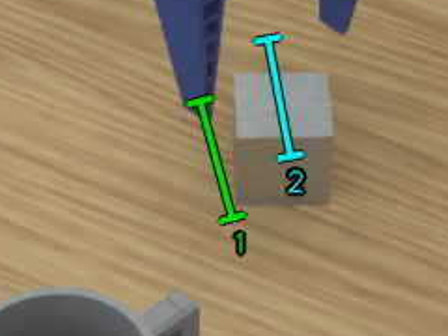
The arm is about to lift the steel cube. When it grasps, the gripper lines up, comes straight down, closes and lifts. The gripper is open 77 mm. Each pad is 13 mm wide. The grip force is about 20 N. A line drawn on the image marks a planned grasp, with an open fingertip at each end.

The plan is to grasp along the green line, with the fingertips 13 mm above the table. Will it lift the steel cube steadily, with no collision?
No
